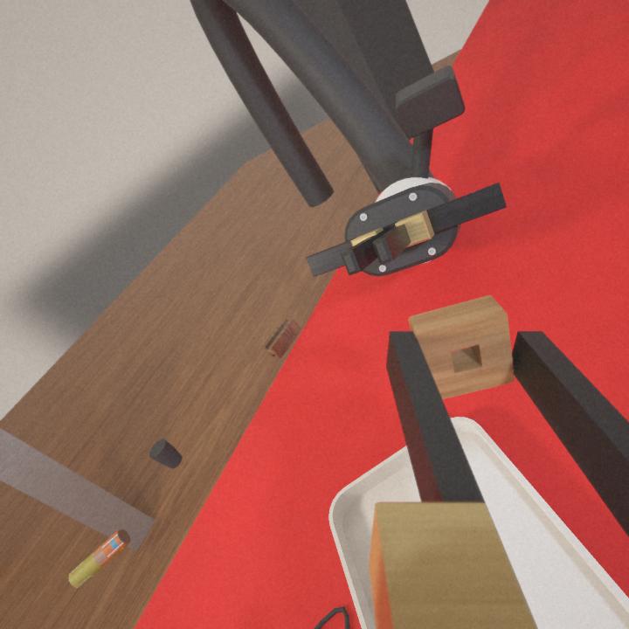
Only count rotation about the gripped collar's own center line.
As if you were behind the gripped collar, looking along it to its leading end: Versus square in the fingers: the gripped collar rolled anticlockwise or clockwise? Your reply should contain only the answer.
anticlockwise

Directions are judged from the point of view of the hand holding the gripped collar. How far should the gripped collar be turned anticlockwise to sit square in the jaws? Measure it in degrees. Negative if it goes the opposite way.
-18

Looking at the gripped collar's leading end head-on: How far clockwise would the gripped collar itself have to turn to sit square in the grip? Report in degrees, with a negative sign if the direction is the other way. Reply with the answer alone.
-18
